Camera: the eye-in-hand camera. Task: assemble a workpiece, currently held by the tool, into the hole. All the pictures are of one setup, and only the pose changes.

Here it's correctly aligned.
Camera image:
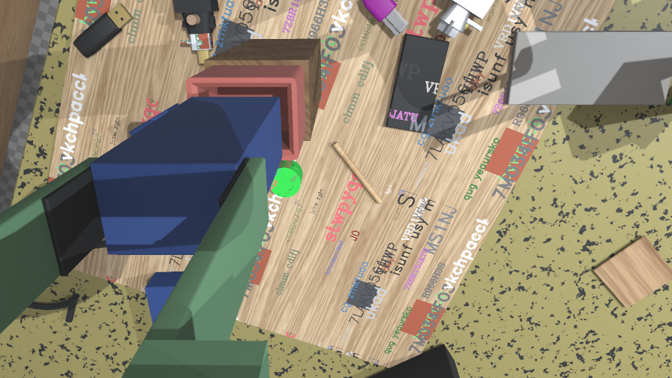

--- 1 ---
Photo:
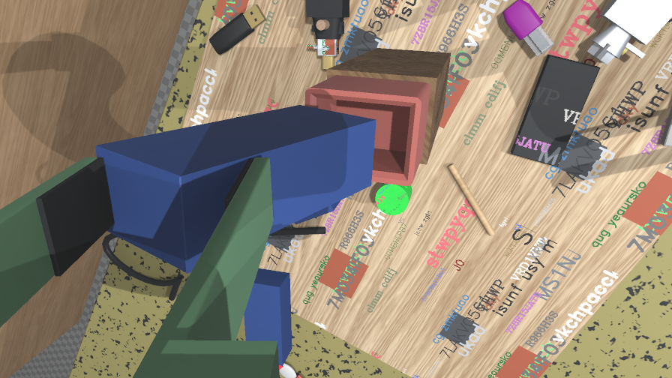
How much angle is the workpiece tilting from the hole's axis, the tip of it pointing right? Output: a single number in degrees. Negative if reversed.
+21
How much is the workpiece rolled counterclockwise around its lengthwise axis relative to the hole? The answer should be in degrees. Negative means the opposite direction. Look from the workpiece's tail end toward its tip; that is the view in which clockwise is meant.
0
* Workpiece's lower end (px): (335, 143)
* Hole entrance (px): (359, 137)
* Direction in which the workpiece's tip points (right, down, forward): [0.59, -0.26, 0.76]

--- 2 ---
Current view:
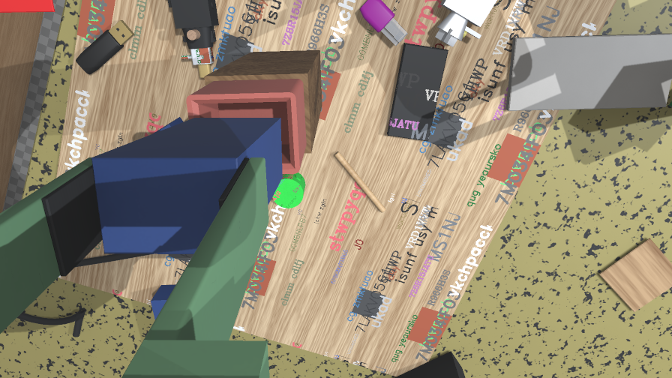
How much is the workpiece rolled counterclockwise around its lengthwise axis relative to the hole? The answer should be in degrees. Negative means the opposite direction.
-1
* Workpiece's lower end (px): (239, 148)
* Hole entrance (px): (244, 135)
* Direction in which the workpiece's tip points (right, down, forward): [0.02, -0.26, 0.97]

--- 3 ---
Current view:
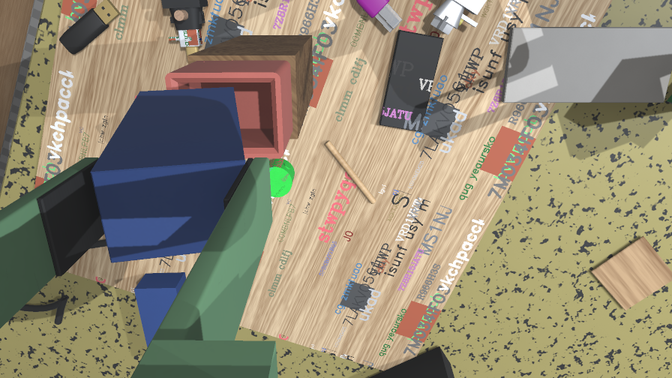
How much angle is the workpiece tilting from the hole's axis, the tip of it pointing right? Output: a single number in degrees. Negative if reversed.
-14
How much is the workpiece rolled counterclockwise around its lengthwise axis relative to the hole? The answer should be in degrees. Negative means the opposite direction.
0
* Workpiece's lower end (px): (191, 119)
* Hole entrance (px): (226, 117)
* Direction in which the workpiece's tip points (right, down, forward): [-0.22, -0.40, 0.89]

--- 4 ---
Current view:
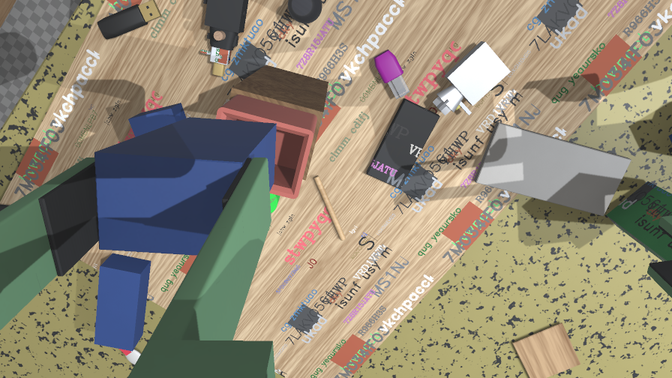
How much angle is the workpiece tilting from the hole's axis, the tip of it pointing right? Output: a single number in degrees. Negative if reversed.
-2
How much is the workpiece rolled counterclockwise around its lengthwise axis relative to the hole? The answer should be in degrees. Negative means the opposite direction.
+11
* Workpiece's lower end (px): (232, 150)
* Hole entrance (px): (258, 154)
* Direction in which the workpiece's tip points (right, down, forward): [-0.02, -0.25, 0.97]

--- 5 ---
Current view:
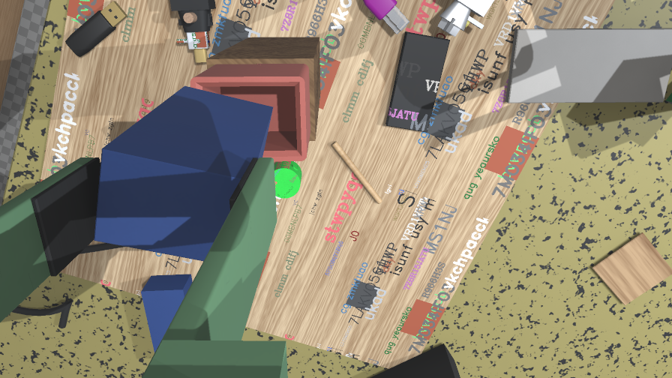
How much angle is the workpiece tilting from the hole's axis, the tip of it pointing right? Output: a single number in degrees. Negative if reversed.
-3
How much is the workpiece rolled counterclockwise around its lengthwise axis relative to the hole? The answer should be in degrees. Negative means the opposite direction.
-15
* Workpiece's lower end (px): (224, 126)
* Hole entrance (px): (250, 120)
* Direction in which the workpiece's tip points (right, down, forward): [-0.06, -0.38, 0.93]

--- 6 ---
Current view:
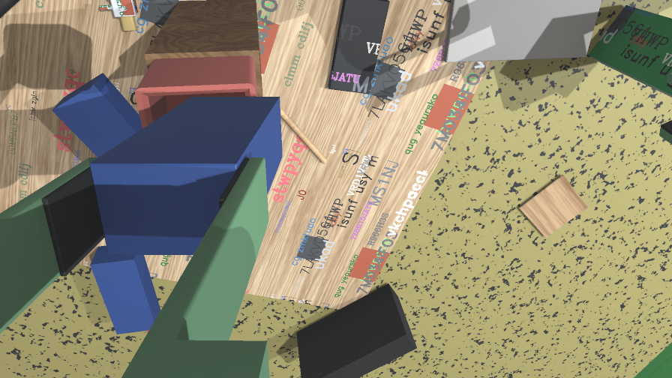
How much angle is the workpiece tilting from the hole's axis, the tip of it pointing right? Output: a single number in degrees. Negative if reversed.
+11
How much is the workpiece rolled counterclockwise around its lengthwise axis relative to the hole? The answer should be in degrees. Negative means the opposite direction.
0
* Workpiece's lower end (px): (238, 127)
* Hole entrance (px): (201, 127)
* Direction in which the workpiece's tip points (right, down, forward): [0.02, -0.37, 0.93]

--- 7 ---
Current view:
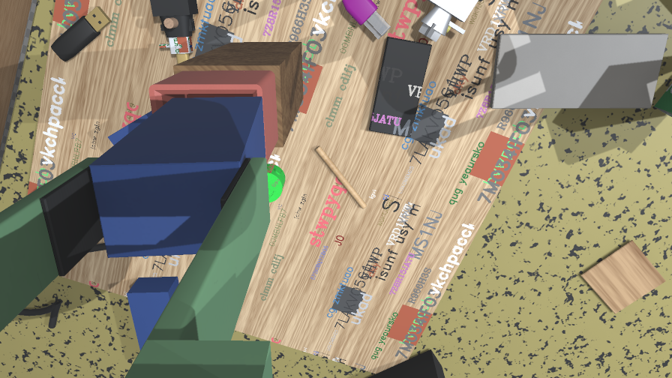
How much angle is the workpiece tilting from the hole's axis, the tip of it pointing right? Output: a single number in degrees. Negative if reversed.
-5
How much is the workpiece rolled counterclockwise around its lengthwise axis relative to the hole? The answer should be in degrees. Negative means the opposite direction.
0
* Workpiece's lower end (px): (220, 127)
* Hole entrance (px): (209, 127)
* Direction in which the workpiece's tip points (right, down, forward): [-0.08, -0.37, 0.93]
